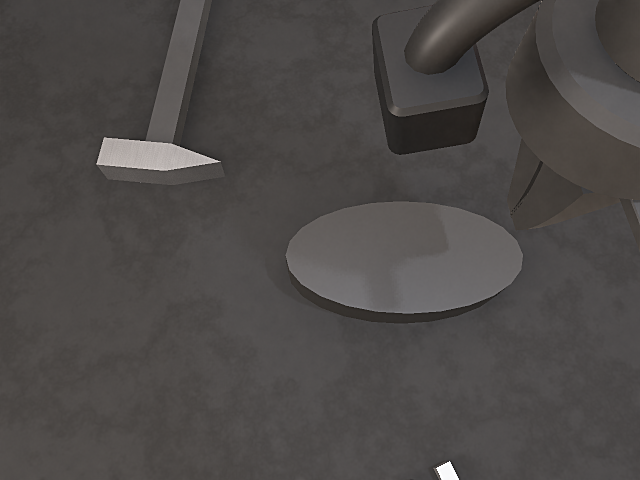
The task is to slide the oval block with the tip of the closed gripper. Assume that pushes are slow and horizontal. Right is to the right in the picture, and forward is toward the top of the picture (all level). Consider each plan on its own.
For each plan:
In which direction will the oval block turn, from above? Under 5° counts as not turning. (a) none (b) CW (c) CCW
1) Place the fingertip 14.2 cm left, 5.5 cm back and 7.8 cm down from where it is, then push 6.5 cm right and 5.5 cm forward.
b
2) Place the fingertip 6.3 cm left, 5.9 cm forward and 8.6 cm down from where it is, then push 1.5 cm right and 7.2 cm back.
a
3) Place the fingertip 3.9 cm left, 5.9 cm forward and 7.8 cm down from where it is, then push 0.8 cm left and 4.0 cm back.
a
